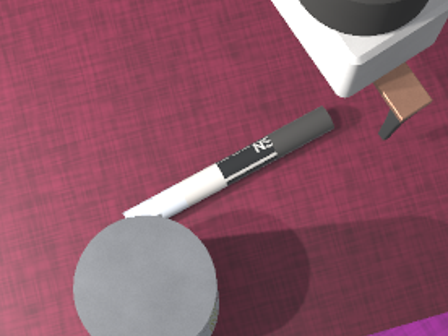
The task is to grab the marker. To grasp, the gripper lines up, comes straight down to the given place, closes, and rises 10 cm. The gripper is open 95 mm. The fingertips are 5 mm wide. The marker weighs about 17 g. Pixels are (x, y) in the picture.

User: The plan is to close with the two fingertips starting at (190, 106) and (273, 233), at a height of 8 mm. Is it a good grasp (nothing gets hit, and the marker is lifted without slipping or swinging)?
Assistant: Yes
